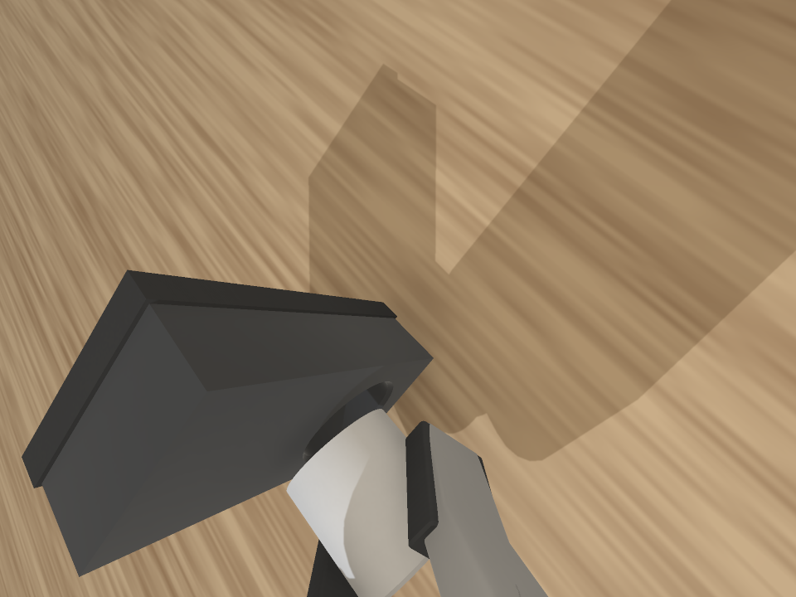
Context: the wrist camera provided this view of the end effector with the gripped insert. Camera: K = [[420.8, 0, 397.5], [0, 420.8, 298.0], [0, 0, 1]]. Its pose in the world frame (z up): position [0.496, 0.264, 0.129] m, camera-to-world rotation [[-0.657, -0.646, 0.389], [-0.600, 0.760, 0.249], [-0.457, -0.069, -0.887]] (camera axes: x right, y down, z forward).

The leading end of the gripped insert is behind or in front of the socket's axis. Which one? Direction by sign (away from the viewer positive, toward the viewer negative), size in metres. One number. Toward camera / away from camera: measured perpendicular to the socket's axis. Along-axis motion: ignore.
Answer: -0.0124

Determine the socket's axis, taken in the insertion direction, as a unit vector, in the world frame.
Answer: [1.00, 0.00, 0.00]

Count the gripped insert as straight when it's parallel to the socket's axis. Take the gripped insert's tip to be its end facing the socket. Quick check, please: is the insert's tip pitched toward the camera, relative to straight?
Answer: Yes

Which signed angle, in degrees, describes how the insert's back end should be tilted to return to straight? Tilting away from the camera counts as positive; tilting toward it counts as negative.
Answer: -3°

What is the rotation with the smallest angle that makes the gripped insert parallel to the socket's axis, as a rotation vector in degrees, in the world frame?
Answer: [0, 3, 2]

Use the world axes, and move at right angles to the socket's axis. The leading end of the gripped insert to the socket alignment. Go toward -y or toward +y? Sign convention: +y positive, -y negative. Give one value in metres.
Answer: 0.0010
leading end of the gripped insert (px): (337, 450)
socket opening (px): (350, 421)
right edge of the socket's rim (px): (390, 387)
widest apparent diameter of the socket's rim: 109 px
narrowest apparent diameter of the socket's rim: 28 px
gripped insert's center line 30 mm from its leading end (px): (418, 555)
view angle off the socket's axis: 75°
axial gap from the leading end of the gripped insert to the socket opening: 0.0067 m
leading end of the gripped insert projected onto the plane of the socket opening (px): (322, 429)
